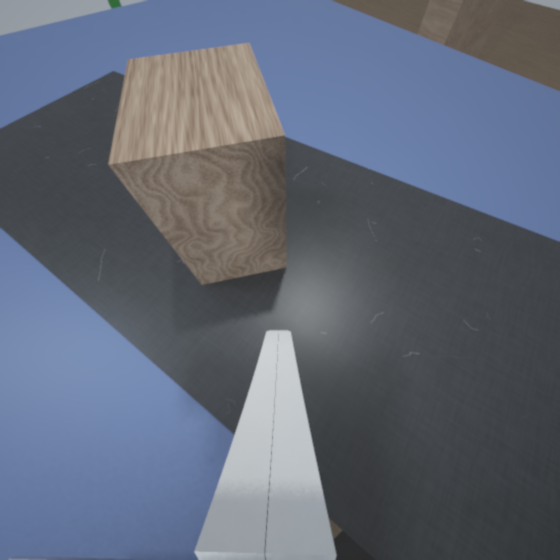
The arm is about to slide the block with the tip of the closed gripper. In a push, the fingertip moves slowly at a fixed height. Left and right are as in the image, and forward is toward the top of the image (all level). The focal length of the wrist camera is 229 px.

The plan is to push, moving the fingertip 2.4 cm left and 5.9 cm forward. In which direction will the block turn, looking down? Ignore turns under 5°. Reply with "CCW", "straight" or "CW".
straight
